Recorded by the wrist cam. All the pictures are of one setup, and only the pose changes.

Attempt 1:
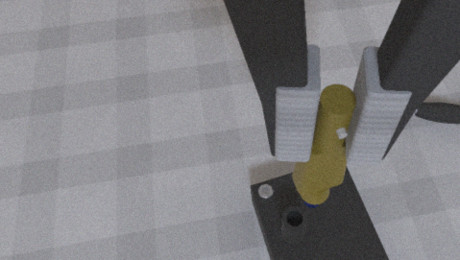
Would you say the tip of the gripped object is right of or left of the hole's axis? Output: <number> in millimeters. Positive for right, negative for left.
5.0
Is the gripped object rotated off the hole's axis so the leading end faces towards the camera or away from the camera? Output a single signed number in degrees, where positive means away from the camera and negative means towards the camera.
0
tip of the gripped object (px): [311, 200]
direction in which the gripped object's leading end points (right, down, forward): [-0.04, 0.56, 0.83]

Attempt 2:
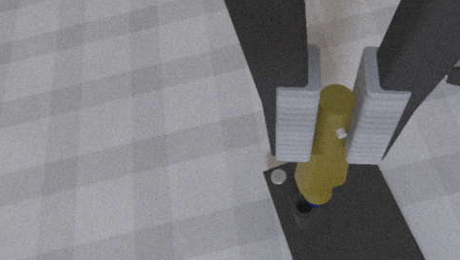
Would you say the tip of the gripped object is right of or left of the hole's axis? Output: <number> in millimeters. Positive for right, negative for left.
3.8
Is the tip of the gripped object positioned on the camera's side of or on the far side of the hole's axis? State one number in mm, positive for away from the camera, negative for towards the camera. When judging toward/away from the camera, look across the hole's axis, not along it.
0.0
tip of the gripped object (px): [315, 200]
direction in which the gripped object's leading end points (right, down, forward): [-0.02, 0.56, 0.83]

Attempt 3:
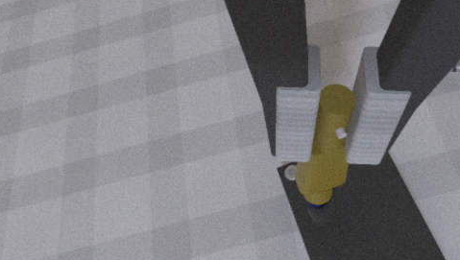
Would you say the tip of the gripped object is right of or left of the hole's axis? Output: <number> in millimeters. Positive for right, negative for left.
-1.2
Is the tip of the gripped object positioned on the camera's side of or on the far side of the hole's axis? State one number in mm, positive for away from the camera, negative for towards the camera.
-0.1
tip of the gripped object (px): [315, 200]
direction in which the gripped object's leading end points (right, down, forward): [-0.02, 0.56, 0.83]

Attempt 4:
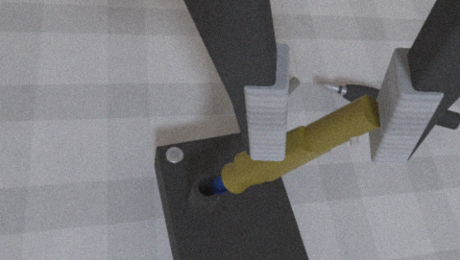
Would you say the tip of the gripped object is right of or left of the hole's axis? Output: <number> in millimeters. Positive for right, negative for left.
2.7
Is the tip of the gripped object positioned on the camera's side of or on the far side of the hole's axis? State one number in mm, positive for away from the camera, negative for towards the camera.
0.9
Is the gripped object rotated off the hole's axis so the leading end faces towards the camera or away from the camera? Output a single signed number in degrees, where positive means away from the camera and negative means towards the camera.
-8
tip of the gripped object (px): [217, 186]
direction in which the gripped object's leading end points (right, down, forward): [-0.66, 0.41, 0.63]

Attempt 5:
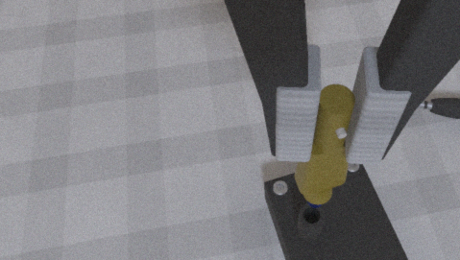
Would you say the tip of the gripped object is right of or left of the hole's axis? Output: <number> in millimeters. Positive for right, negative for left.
0.0
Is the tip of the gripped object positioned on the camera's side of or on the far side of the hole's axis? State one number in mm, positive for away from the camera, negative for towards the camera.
0.0
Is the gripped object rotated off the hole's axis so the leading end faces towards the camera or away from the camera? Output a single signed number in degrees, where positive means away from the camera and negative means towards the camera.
0
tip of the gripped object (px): [315, 200]
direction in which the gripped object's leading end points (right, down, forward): [-0.02, 0.56, 0.83]

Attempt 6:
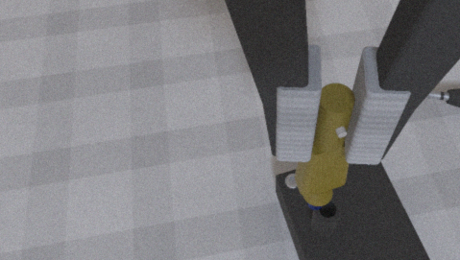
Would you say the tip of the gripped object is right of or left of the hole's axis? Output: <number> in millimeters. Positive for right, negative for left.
-4.8
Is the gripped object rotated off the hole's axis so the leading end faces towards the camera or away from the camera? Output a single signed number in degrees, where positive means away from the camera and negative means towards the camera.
-1
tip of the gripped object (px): [315, 202]
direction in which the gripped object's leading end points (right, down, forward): [-0.02, 0.57, 0.82]
